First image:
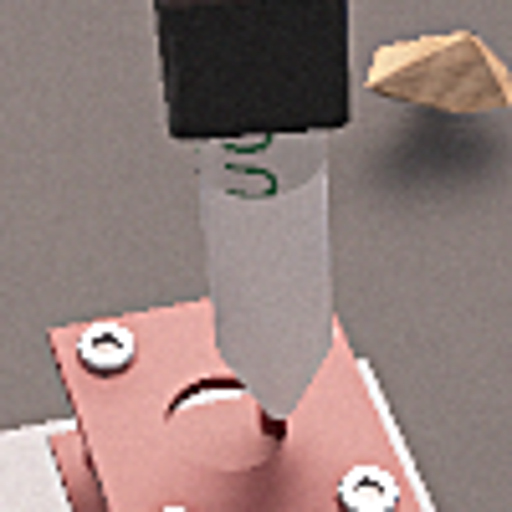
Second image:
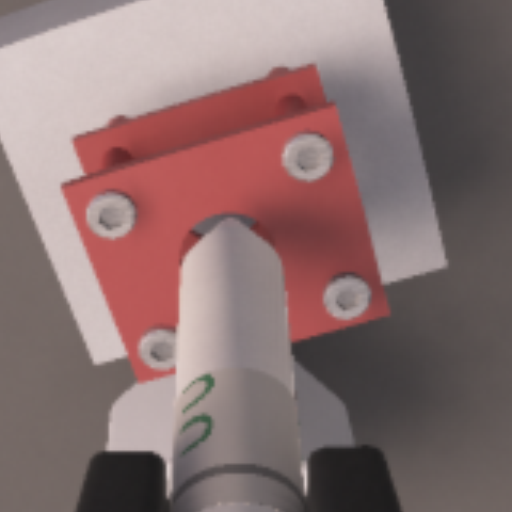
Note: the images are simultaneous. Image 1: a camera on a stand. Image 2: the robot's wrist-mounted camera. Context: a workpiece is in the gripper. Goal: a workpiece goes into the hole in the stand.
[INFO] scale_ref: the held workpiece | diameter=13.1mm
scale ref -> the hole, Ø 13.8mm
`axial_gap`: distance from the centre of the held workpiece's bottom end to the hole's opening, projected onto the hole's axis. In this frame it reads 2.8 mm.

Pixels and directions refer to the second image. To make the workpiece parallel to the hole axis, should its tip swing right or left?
Left
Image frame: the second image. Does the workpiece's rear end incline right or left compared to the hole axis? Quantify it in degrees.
Left, 2.9°
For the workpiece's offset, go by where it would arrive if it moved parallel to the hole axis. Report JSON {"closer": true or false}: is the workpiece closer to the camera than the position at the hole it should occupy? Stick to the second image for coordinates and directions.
{"closer": true}
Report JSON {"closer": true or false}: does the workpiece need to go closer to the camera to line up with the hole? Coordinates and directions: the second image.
{"closer": false}
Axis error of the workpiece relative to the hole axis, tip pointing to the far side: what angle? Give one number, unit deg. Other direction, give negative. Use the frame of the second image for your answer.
-6.2
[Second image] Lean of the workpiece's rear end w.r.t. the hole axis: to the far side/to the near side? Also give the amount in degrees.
Far side, 6.2°
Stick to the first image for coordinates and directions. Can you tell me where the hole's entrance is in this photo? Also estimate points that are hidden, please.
(226, 422)
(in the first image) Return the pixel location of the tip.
(279, 408)
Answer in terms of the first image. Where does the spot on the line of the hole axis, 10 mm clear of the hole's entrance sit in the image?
(231, 364)
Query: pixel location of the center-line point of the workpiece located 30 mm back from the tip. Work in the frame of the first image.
(265, 216)
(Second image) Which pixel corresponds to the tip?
(230, 228)
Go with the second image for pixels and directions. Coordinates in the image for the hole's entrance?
(228, 257)
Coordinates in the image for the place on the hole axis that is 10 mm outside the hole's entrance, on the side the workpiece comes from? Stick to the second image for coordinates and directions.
(232, 290)
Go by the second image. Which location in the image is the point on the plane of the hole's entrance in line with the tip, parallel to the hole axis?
(229, 219)
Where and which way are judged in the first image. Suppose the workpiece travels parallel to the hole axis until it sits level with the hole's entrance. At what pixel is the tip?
(278, 424)
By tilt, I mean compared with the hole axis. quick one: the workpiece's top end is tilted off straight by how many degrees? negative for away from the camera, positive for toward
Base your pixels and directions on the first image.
-1.6°
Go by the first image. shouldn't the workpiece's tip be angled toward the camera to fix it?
no
